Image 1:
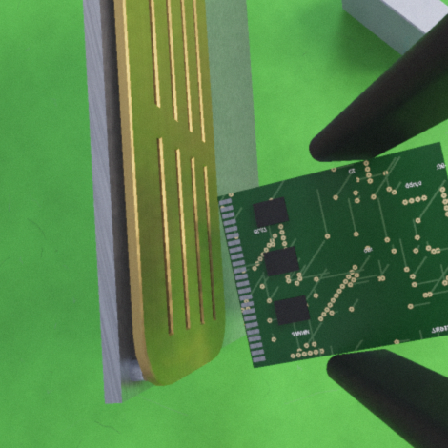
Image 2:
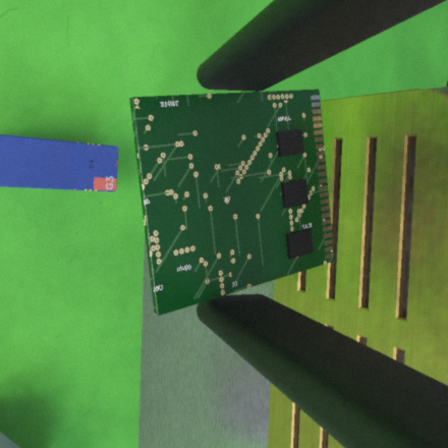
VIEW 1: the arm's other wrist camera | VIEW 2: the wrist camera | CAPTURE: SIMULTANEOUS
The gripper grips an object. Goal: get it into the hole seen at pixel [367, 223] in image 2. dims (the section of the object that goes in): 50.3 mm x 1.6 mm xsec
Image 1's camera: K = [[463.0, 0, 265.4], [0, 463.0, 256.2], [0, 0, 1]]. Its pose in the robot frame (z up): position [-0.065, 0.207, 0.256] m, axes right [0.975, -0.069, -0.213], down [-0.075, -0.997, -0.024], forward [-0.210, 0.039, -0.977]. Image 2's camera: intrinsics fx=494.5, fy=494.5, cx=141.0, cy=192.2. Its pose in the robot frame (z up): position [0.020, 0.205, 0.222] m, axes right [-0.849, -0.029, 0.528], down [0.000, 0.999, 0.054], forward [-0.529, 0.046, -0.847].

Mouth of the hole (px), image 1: [182, 237]
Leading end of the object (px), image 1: [235, 282]
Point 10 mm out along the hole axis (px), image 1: [216, 234]
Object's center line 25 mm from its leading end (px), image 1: [320, 264]
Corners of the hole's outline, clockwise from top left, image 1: [175, 147], [178, 149], [189, 327], [186, 328]
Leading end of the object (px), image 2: [325, 176]
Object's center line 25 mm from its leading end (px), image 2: [262, 187]
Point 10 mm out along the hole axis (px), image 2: [346, 224]
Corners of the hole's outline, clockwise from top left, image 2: [368, 137], [375, 137], [366, 308], [360, 307]
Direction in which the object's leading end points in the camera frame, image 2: [0.85, -0.13, 0.51]
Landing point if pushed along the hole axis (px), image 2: [353, 176]
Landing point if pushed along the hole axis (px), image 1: [192, 285]
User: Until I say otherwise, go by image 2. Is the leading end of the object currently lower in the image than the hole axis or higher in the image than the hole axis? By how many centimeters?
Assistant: 1.41 cm higher
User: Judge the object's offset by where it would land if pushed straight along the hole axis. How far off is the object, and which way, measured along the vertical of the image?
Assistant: 14.1 mm toward the top
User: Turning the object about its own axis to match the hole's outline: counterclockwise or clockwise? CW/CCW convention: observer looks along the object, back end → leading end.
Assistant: Clockwise
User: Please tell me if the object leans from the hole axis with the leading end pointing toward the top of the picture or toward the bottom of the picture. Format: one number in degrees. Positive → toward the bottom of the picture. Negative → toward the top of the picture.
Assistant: -8
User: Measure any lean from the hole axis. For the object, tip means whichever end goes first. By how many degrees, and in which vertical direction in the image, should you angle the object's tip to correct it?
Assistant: 8° down
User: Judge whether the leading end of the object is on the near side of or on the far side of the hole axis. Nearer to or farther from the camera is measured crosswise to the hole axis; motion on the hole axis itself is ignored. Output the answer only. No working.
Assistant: Far side
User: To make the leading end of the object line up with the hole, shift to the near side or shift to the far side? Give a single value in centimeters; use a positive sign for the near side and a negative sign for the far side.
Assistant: 0.45
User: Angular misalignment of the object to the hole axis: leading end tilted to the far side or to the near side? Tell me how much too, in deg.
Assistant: 1° to the near side
